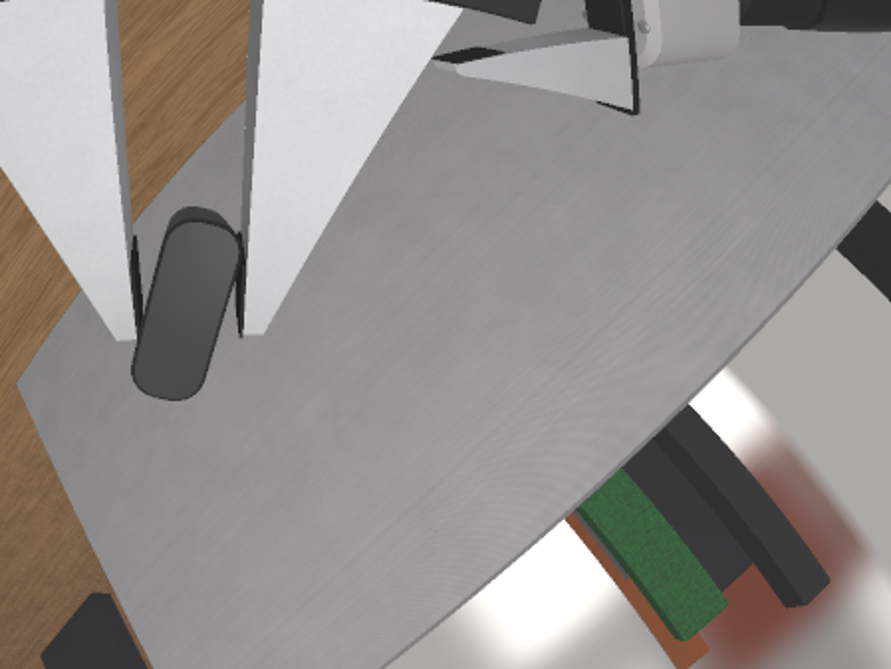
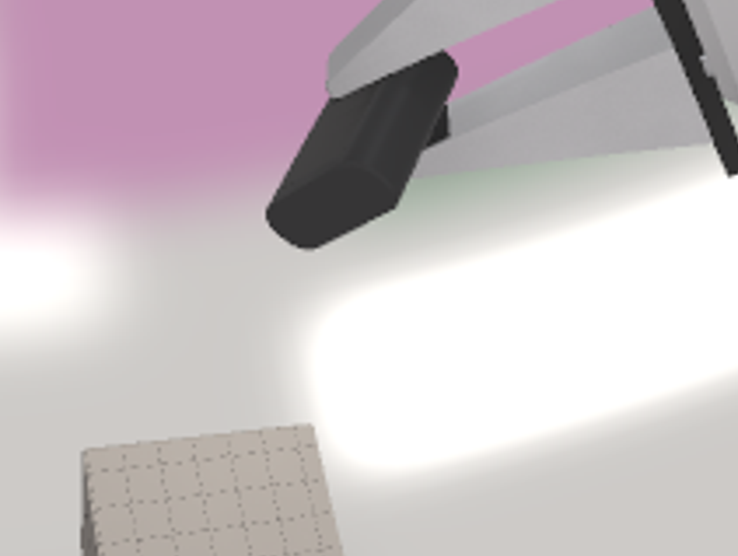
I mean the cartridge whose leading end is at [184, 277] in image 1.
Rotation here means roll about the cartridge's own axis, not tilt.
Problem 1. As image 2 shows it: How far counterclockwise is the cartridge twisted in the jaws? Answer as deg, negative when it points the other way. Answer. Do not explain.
16.6
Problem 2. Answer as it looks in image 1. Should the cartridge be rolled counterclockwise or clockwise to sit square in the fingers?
counterclockwise
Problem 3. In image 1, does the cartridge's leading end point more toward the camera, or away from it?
away
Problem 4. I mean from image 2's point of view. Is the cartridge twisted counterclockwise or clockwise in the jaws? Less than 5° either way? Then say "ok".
counterclockwise
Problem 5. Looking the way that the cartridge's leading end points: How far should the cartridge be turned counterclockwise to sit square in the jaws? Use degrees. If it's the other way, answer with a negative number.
16.6
